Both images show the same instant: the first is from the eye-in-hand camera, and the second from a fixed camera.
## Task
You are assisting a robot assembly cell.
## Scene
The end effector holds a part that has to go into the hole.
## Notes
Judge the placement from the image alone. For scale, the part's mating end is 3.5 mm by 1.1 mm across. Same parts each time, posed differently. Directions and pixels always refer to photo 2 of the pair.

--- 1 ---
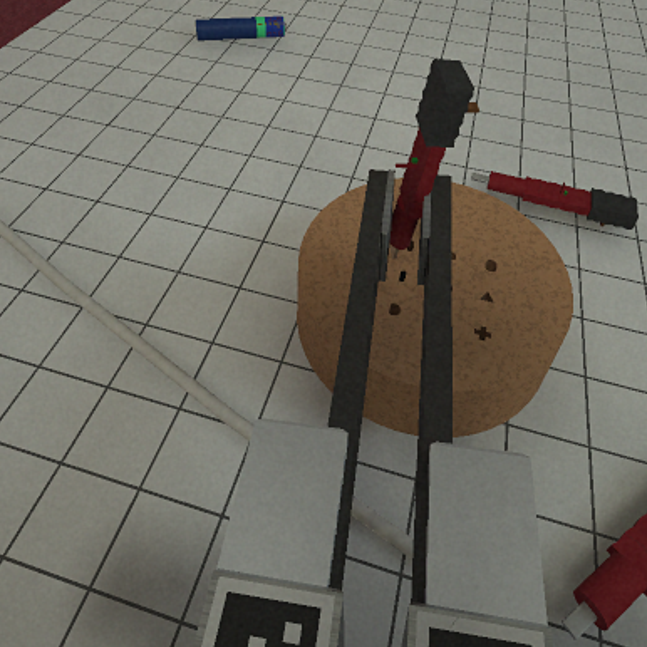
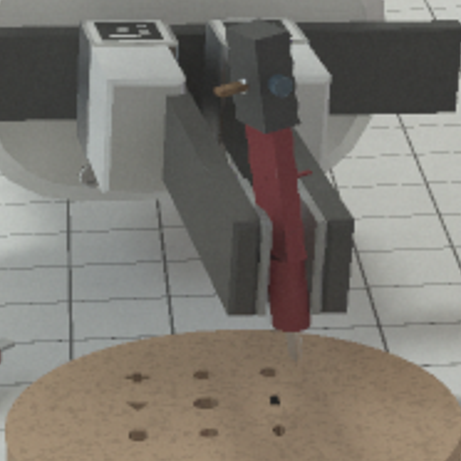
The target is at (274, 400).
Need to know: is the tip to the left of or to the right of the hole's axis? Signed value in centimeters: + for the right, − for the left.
0.35
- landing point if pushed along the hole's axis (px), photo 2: (296, 399)

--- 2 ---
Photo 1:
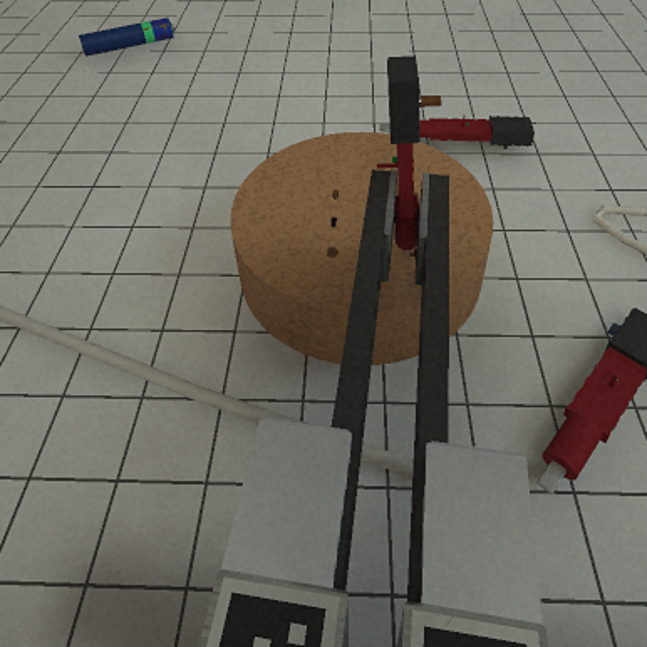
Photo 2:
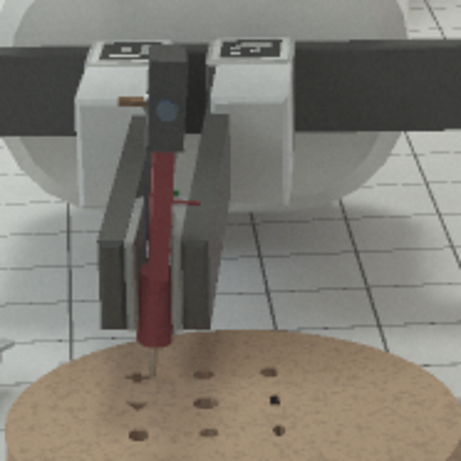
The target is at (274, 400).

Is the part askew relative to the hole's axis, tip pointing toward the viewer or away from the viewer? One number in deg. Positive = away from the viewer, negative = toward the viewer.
-1

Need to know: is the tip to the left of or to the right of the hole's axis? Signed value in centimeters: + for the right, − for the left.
-2.05

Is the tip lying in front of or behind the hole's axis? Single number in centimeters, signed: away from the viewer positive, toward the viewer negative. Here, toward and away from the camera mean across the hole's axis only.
1.19
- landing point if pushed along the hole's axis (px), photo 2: (152, 374)

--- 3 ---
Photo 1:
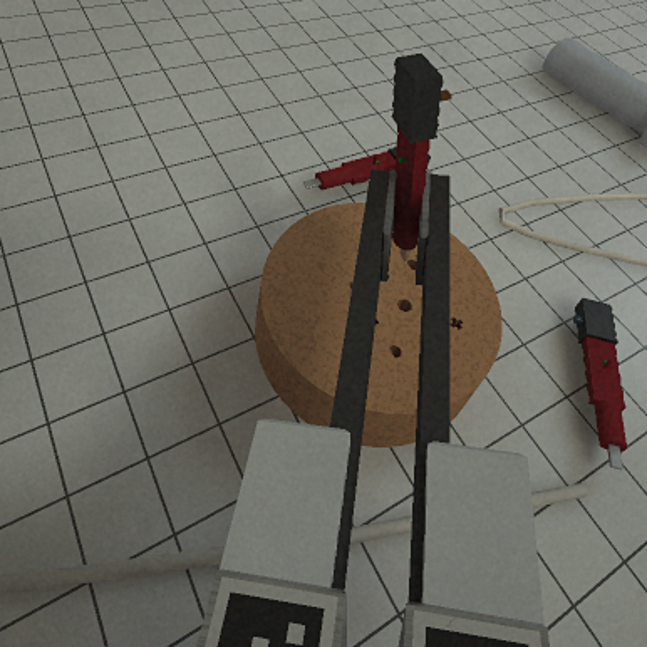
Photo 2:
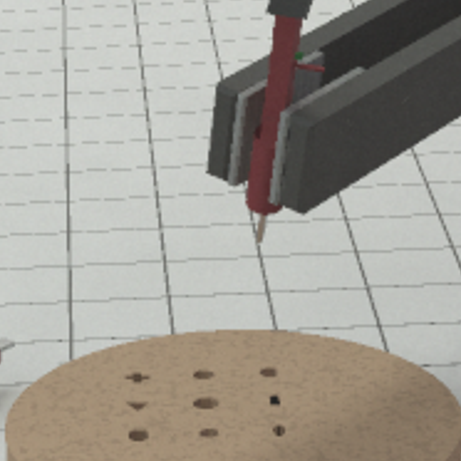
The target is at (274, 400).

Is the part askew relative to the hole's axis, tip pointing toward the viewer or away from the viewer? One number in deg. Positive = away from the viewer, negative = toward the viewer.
9

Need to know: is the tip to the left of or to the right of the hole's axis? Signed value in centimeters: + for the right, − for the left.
-0.21
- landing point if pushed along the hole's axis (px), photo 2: (262, 401)

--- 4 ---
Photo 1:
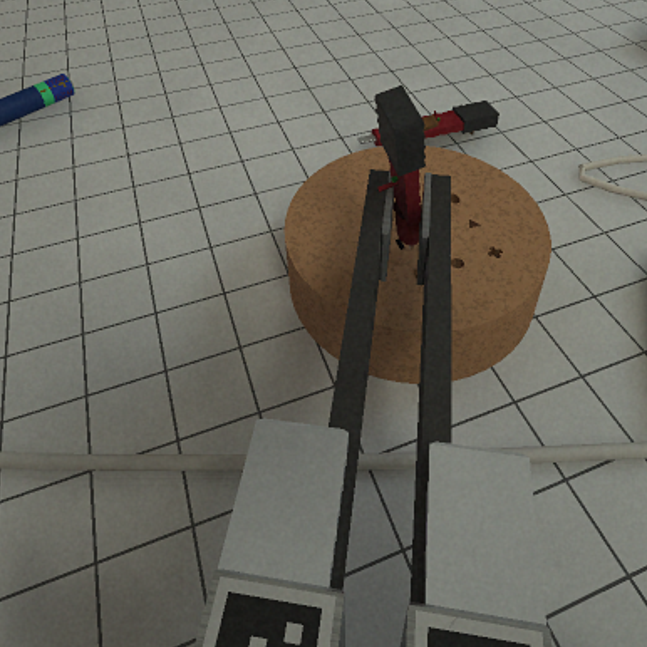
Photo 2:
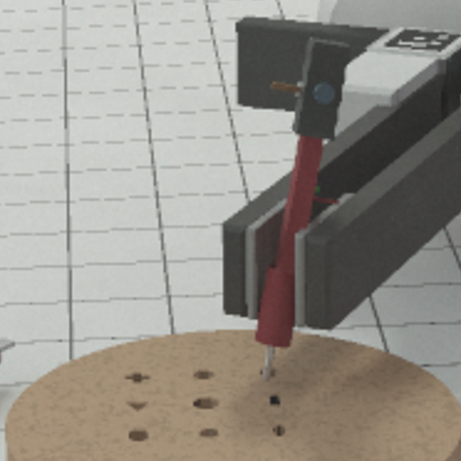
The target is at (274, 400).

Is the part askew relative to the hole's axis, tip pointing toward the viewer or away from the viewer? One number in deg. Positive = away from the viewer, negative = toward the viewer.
-13

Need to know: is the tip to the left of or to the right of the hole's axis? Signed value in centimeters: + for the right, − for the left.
-0.15

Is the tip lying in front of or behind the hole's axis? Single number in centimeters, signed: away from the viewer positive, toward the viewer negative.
0.31
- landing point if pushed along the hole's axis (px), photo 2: (265, 393)
